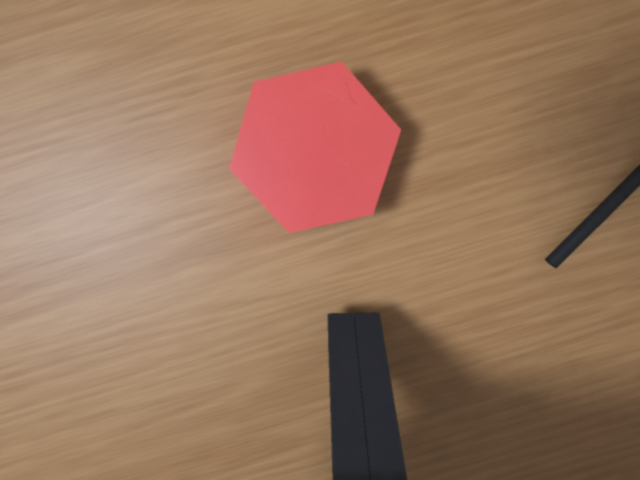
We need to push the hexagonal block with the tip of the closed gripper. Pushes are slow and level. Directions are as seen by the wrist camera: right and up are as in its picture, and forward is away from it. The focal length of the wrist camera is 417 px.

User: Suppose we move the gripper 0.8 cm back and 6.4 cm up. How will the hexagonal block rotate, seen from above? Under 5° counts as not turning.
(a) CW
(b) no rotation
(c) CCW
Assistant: c

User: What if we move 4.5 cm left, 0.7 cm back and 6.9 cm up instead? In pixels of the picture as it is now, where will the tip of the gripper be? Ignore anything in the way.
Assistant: (213, 110)

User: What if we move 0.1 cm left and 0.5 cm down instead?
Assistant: (349, 338)
